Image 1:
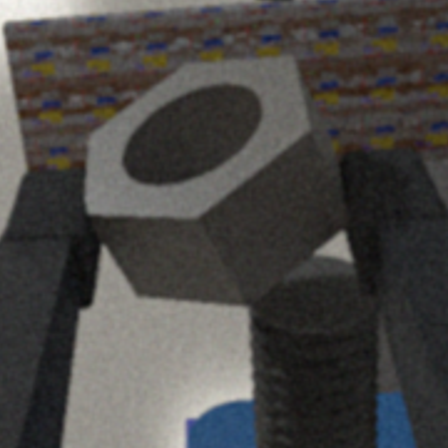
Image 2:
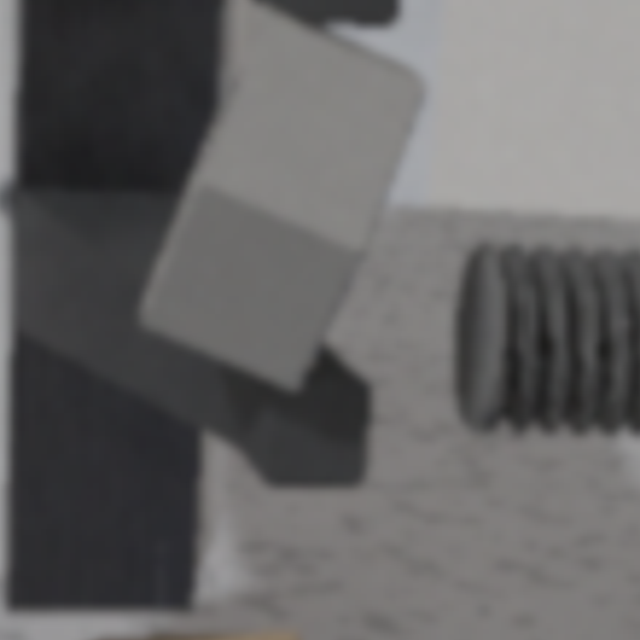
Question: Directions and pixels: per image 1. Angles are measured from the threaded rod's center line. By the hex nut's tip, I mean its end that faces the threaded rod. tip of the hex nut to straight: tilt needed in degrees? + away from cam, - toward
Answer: -9°
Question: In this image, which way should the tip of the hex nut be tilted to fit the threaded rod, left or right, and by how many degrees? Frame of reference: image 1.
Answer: Left, 19 degrees
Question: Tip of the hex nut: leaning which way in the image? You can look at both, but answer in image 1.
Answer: Right
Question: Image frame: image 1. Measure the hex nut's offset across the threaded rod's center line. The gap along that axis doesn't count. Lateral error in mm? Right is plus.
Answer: -8.4 mm
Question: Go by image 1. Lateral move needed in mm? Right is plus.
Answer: 8.4 mm
